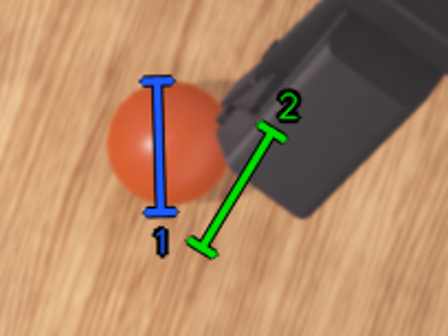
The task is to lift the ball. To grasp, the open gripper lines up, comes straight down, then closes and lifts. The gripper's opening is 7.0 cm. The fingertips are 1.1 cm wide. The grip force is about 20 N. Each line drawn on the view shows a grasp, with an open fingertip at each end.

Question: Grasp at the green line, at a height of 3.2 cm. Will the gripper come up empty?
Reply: Yes.
